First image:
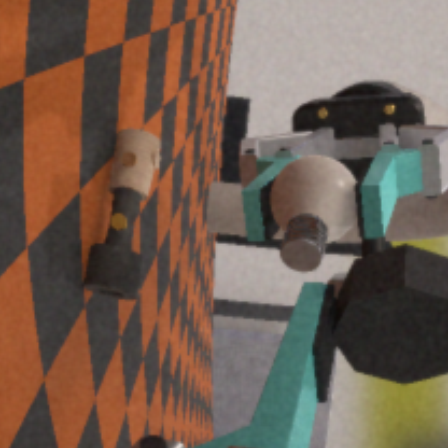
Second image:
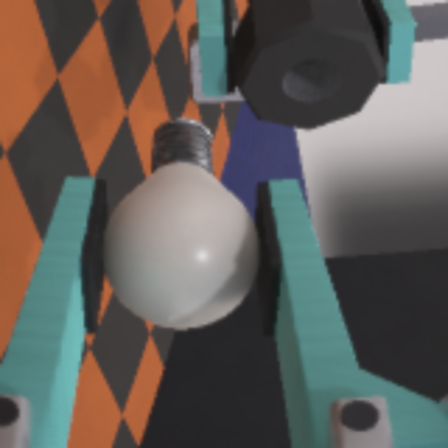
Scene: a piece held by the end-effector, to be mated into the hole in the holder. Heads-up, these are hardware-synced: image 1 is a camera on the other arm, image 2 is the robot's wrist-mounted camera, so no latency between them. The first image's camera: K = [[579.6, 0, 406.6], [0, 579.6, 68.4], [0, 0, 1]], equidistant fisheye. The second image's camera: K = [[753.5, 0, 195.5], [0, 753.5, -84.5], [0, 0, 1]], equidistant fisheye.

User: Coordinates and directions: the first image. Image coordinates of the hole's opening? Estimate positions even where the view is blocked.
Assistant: (405, 294)

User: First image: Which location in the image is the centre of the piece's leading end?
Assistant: (300, 256)

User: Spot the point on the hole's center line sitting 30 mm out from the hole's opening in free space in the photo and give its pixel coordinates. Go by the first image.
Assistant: (406, 224)

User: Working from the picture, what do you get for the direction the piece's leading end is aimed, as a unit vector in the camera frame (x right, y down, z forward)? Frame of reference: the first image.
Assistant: [0.00, 0.35, -0.94]

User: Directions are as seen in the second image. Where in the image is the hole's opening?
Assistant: (312, 81)

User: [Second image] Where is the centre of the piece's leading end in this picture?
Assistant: (182, 136)

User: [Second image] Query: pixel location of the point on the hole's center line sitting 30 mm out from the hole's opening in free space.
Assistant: (331, 192)

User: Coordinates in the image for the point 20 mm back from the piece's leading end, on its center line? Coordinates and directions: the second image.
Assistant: (181, 216)

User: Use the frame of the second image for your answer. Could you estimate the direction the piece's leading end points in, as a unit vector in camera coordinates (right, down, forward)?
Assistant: [-0.01, -0.52, 0.85]

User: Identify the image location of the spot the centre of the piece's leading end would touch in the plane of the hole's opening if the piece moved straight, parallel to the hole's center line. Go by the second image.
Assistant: (182, 91)

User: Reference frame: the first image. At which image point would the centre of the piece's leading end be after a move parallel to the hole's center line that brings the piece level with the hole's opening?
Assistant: (292, 288)

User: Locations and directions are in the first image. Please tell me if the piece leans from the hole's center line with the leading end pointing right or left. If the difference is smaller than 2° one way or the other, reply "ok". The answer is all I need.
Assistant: ok
